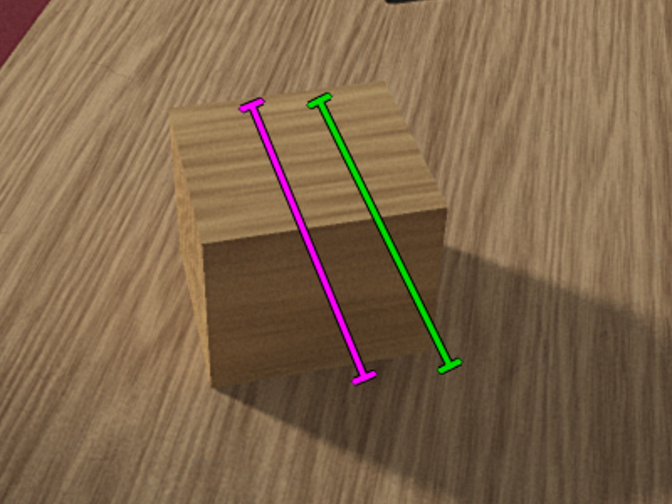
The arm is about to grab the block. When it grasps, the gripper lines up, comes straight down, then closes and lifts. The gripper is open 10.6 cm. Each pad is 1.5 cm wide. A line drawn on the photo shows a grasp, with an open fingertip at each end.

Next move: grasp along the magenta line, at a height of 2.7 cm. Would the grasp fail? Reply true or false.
false
